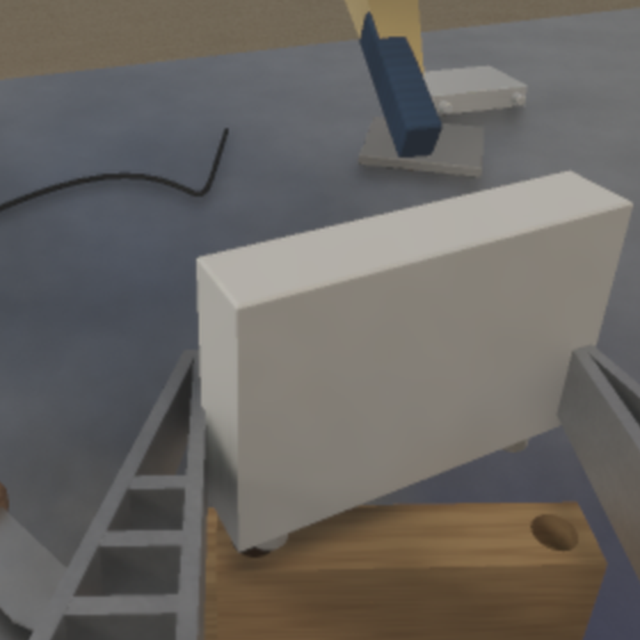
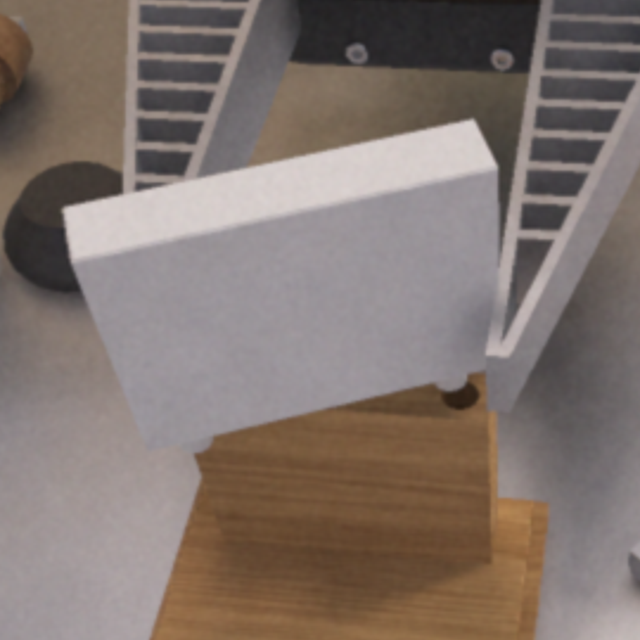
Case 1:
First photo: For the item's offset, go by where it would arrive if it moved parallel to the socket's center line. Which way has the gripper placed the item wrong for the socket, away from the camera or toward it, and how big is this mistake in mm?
Away from the camera, 7.6 mm.
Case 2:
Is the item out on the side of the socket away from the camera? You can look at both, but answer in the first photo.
Yes
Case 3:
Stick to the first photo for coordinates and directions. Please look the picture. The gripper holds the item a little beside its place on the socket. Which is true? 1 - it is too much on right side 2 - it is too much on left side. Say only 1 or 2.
2
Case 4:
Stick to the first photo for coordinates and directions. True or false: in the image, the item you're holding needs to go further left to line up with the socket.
False
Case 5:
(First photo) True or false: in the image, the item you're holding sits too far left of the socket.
True
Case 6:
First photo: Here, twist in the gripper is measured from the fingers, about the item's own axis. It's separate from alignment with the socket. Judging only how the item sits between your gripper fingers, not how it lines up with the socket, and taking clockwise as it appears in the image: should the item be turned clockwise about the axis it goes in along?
Yes
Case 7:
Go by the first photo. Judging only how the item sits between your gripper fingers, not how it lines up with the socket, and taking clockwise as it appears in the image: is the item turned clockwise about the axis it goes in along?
No
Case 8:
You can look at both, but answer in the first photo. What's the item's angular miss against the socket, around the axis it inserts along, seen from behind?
24 degrees counterclockwise
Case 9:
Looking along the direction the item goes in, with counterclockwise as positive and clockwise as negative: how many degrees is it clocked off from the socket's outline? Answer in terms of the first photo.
24°
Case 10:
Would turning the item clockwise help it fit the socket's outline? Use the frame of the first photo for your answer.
Yes.
